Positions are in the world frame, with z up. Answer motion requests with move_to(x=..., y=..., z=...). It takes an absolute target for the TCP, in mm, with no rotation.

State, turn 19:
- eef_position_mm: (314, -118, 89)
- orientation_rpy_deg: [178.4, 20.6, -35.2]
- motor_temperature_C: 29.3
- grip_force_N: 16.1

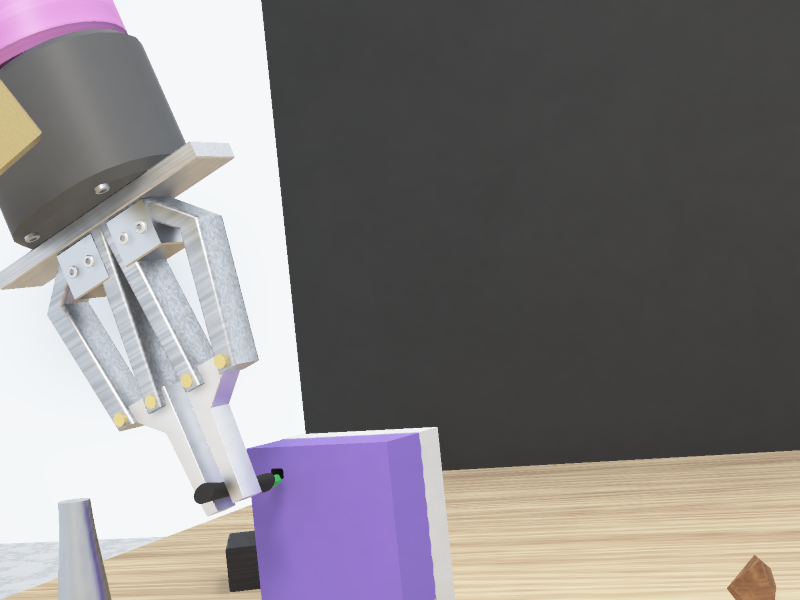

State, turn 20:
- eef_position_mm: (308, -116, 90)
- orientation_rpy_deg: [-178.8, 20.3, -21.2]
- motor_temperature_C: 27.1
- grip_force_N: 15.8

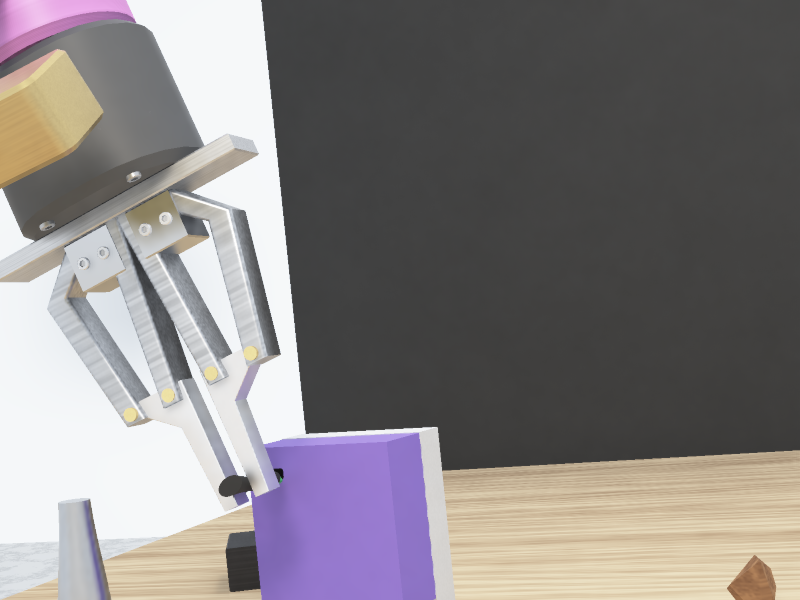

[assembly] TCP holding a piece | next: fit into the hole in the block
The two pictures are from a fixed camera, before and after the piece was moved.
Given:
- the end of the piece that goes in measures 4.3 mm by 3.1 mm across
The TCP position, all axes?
(308, -116, 90)
